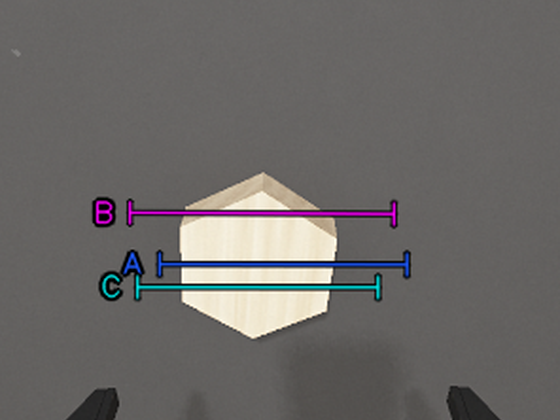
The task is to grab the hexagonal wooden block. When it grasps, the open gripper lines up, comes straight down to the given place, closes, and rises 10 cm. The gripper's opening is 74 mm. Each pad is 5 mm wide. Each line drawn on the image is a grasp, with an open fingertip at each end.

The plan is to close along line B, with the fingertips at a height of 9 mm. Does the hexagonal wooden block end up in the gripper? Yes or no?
No
